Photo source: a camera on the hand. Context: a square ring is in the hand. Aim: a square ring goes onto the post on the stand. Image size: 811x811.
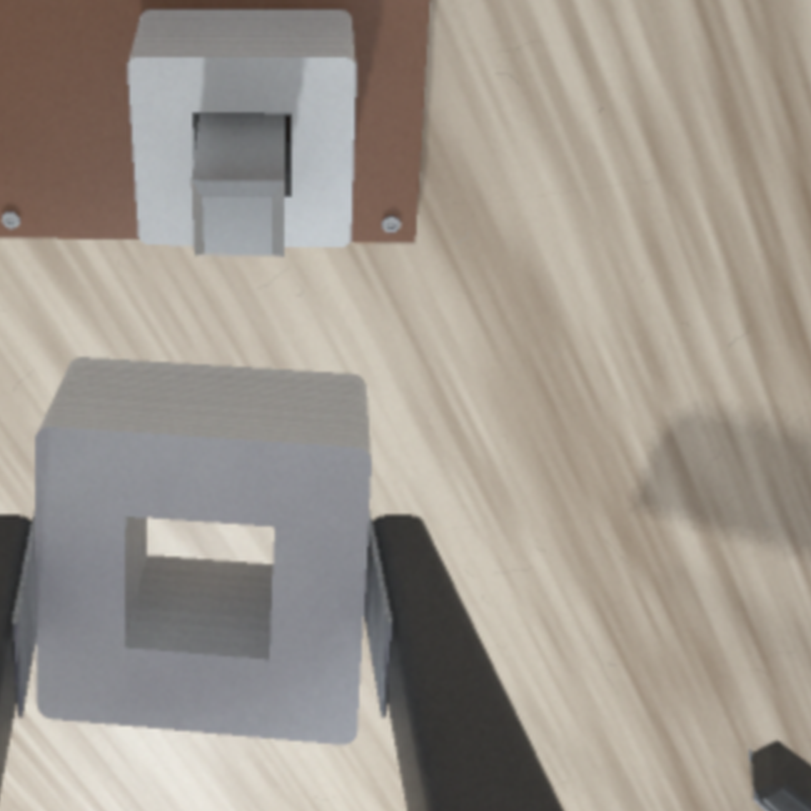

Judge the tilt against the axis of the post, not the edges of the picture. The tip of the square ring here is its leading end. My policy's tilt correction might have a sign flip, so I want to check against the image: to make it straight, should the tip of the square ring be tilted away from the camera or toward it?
The tip should be tilted toward the camera.
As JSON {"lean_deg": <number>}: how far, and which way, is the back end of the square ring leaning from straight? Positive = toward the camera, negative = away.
{"lean_deg": 16}
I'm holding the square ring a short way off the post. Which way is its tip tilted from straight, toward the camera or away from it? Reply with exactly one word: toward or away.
away
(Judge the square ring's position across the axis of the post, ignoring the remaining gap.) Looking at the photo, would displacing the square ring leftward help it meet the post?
No
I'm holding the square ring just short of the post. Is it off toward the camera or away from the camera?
It's off away from the camera.
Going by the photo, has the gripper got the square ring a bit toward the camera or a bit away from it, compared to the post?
A bit away from the camera, 12.1 mm.
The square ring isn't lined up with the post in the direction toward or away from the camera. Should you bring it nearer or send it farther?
Nearer
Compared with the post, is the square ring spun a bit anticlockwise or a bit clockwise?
clockwise
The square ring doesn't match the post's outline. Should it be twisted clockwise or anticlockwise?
anticlockwise
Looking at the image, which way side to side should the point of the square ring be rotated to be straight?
Left
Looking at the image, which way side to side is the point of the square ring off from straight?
Right
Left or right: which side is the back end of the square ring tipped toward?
Left
